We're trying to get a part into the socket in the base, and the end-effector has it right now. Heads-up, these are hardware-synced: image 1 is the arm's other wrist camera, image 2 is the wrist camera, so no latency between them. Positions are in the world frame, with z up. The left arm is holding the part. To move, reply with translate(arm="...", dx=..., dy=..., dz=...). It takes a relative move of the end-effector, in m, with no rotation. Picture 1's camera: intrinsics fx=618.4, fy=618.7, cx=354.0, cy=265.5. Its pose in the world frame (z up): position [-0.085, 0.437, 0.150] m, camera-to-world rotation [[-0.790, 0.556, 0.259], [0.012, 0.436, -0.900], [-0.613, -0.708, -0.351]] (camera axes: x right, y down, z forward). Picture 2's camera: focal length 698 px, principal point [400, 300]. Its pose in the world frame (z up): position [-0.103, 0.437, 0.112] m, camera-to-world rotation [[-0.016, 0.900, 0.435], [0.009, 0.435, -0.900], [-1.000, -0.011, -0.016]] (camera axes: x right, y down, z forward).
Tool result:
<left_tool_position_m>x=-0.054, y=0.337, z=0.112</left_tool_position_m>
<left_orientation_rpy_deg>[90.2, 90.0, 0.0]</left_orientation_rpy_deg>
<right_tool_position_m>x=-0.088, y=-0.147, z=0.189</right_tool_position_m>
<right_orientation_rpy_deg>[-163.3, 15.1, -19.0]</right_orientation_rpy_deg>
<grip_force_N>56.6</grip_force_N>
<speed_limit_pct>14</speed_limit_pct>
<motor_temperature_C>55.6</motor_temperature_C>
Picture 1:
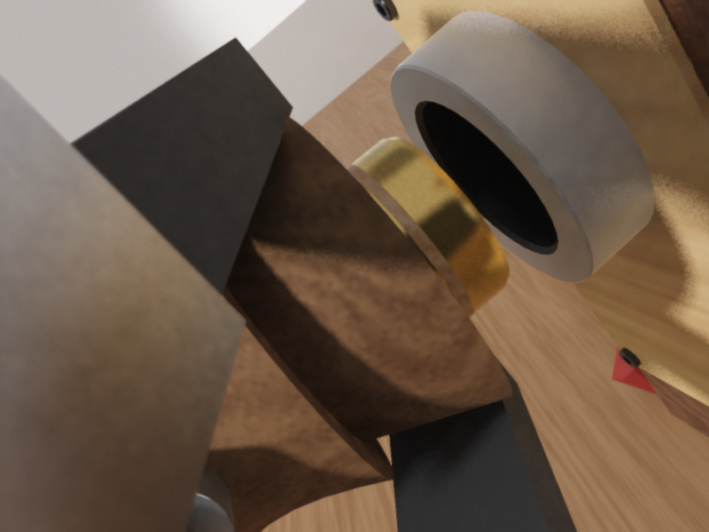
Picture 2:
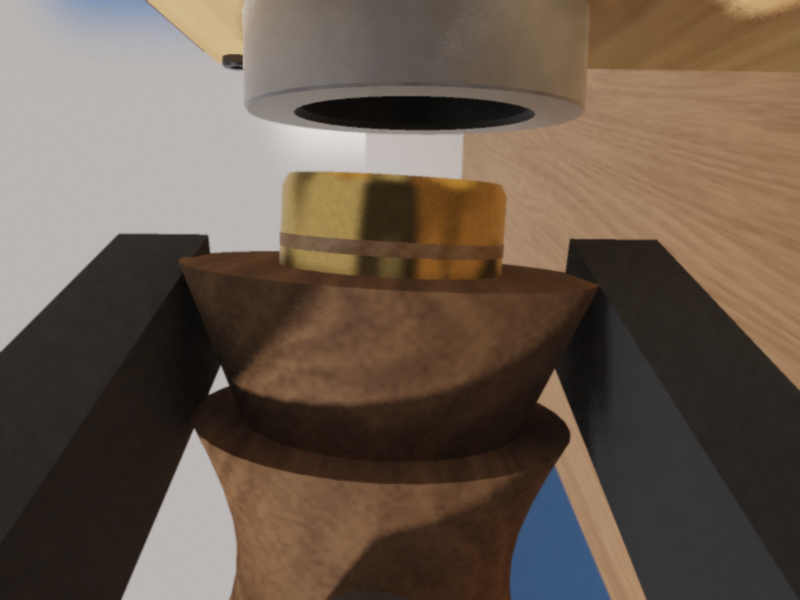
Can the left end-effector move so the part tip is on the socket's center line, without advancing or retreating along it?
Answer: translate(arm="left", dx=0.002, dy=-0.005, dz=-0.003)
